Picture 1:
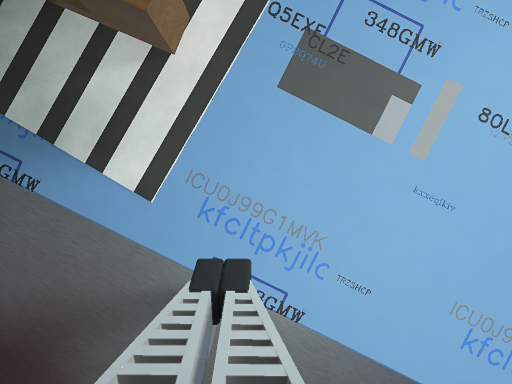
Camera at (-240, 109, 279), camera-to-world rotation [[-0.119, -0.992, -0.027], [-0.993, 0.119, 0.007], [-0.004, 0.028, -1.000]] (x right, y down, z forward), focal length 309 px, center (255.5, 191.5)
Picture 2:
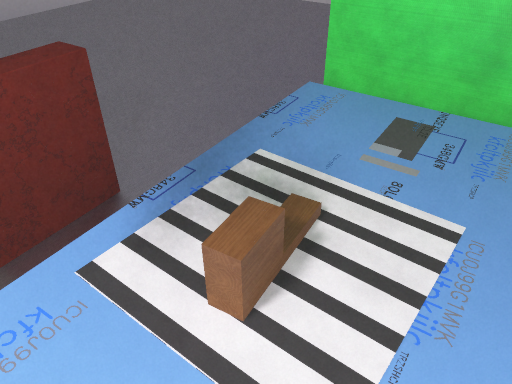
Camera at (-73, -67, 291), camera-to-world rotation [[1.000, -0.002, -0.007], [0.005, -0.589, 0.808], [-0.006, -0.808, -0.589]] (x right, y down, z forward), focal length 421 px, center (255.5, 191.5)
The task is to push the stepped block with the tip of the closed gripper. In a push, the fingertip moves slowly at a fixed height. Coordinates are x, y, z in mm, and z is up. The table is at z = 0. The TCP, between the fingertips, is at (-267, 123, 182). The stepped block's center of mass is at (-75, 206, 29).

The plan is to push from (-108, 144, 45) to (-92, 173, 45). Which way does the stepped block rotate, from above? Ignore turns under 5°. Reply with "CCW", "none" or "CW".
none

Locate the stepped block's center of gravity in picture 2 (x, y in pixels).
(256, 249)
